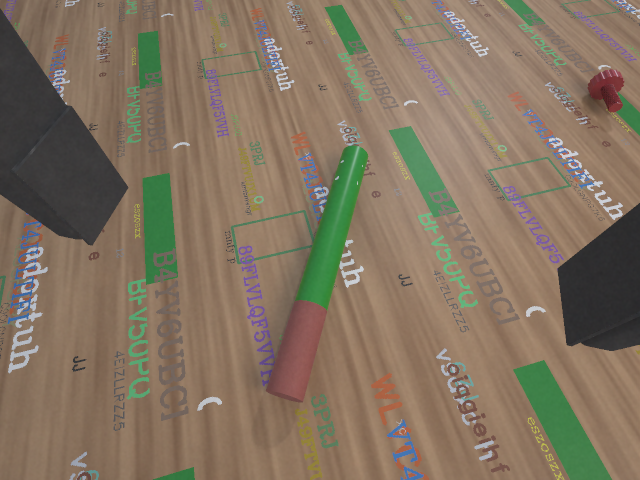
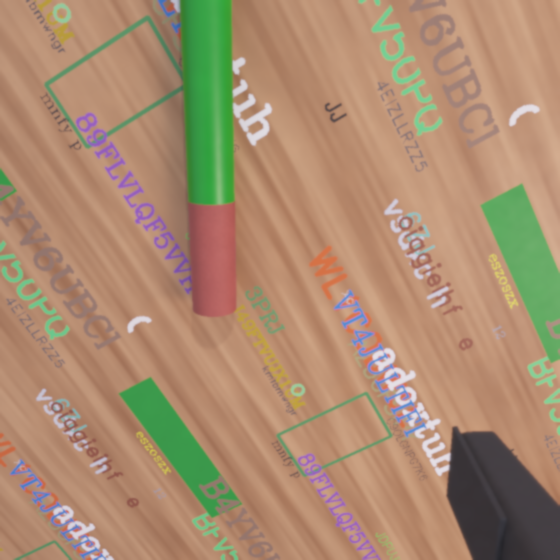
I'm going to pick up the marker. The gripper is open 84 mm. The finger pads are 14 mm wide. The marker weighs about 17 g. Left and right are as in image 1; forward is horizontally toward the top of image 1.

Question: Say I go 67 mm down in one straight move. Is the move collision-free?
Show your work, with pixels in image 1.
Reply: Path of the gripper's tip: [321, 257] to [319, 350]
Height above the table: 113 mm to 46 mm
Nothing is in the way.
Answer: Yes.
